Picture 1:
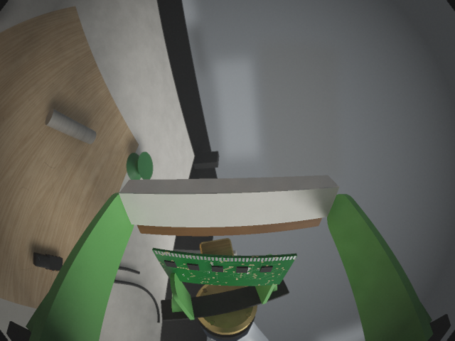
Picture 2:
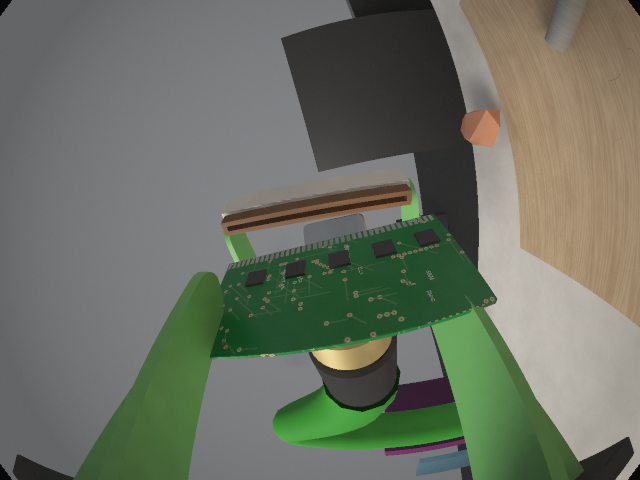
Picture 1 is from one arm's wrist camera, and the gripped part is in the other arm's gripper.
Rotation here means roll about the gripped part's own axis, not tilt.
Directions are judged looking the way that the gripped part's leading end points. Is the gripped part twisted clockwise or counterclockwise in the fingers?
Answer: Counterclockwise

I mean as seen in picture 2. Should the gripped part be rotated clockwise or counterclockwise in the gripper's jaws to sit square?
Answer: Clockwise

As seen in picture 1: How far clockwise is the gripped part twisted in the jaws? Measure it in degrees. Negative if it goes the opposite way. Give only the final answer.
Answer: 16

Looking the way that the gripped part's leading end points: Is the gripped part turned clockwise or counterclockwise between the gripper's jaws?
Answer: Counterclockwise
